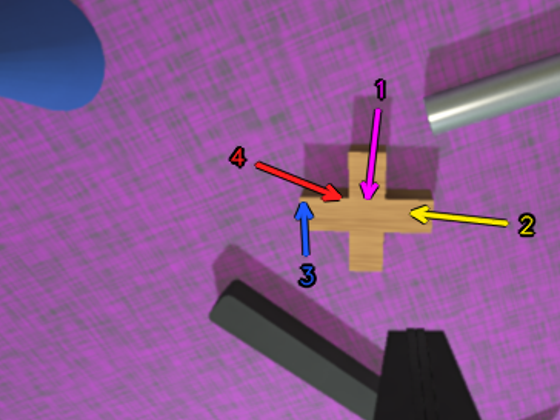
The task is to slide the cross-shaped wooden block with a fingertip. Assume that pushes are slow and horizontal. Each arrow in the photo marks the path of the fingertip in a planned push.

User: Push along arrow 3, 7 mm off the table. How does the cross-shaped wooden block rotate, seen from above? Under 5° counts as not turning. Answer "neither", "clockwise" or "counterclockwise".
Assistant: clockwise
